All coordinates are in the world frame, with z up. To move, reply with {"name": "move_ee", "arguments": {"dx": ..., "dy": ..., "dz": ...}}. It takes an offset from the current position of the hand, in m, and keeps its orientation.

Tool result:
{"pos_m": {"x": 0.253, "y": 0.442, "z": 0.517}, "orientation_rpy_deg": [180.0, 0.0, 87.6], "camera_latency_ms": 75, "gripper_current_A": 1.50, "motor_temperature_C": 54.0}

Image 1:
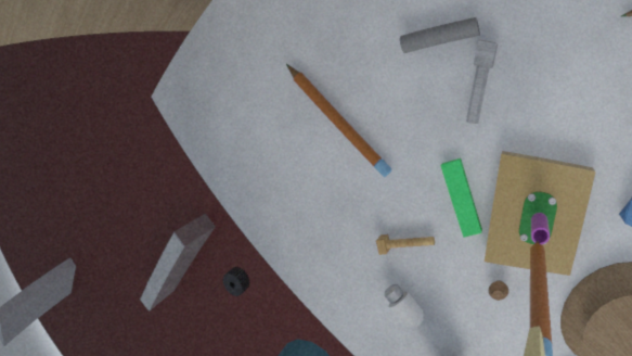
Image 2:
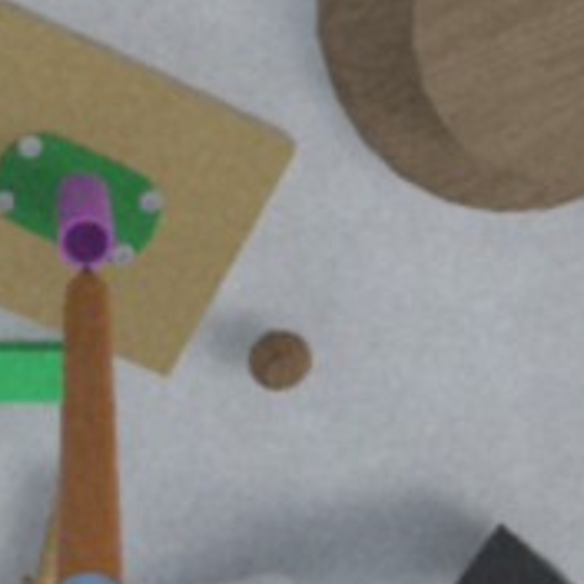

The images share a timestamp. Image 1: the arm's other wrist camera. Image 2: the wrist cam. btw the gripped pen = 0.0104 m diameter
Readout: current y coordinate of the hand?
0.442

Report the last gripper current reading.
1.50 A

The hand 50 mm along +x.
{"name": "move_ee", "arguments": {"dx": 0.050, "dy": 0.000, "dz": 0.000}}
